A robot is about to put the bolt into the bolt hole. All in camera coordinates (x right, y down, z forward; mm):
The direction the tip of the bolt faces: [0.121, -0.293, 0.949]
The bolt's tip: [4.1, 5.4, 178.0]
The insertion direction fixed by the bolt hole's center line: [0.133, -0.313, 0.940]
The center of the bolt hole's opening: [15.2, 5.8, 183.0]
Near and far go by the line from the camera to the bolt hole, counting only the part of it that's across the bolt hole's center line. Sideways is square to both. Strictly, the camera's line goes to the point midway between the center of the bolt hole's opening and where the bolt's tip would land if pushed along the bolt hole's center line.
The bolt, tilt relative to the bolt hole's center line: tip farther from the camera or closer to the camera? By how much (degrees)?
farther, 1 deg
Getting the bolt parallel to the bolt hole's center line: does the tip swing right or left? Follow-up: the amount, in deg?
0 deg
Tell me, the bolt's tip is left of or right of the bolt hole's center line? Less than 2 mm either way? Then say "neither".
left
